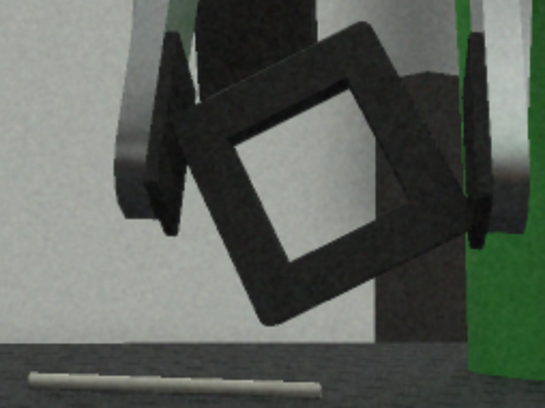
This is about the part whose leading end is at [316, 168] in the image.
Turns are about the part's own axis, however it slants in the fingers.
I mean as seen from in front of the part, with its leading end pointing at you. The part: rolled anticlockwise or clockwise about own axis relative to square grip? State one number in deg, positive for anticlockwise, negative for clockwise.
+28
